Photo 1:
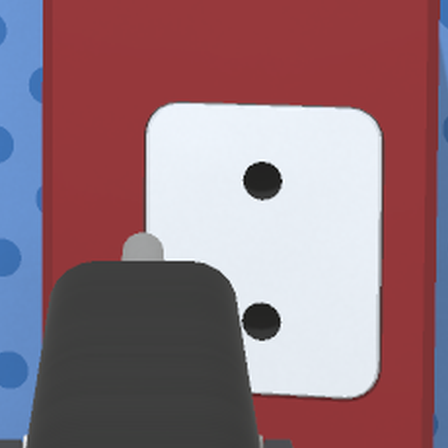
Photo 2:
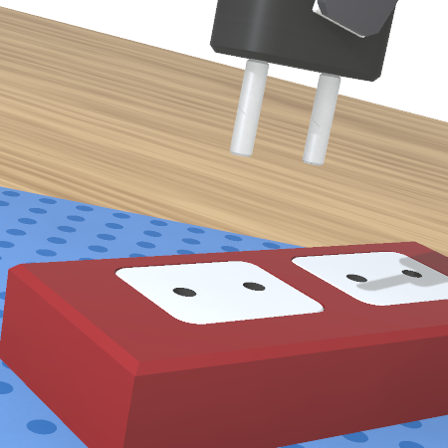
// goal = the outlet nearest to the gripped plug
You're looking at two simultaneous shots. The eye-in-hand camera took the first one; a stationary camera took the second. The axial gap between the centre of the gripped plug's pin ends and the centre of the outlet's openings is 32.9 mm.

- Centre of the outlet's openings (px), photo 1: (262, 251)
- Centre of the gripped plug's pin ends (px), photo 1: (143, 334)
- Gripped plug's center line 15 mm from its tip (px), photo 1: (143, 412)
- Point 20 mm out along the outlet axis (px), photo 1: (259, 309)
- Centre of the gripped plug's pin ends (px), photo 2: (277, 159)
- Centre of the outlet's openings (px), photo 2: (220, 289)
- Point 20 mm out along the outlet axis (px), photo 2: (236, 202)
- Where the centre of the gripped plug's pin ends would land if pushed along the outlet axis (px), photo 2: (246, 311)
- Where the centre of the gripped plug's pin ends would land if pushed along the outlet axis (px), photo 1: (169, 233)
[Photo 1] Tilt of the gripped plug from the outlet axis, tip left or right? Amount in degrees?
Left, 7.0 degrees
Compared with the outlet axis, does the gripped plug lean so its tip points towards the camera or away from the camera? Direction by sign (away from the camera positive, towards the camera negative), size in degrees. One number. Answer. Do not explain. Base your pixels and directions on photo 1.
-4.3
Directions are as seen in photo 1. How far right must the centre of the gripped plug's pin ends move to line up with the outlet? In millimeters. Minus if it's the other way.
12
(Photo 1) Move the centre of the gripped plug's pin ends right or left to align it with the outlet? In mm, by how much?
Right, 12 mm
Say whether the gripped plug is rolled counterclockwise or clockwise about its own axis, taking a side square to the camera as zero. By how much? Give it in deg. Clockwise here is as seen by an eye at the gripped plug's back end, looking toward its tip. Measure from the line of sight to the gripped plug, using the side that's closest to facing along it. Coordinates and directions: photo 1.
0.0 degrees
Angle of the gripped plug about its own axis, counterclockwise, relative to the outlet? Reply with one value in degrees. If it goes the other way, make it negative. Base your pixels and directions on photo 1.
0.0
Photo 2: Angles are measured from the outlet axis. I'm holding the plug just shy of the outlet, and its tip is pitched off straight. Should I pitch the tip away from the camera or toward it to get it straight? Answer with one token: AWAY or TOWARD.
AWAY
